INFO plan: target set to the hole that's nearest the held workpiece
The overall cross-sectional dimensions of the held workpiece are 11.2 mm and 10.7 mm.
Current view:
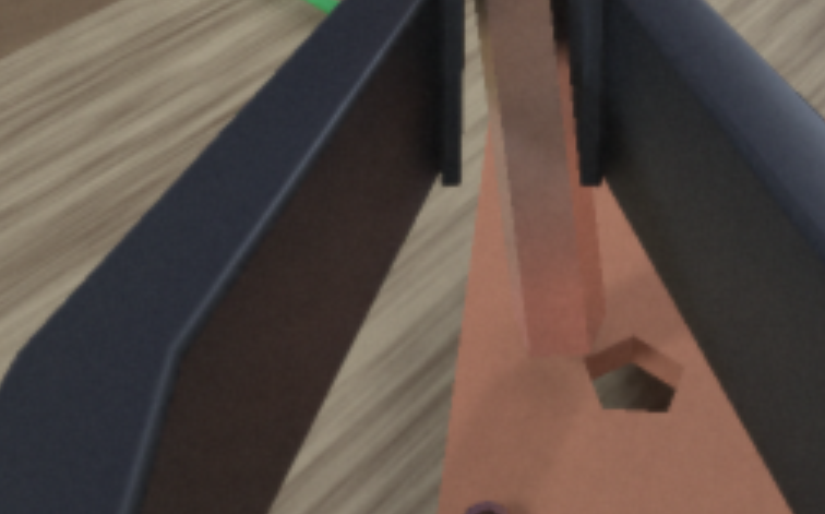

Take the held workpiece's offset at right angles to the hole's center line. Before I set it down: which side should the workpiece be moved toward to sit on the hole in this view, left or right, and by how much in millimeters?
Right, 9.0 millimeters

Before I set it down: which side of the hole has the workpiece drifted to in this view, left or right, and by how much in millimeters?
Left, 9.0 millimeters

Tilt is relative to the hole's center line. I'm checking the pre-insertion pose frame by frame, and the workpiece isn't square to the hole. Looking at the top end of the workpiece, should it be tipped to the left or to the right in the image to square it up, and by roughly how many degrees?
To the right, about 7°

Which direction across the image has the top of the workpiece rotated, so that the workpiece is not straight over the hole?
Left

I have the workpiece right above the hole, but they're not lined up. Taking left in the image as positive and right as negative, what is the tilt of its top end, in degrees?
7°

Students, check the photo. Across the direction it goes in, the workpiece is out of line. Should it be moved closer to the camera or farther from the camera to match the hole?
Closer

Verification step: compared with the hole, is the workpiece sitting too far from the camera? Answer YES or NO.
YES
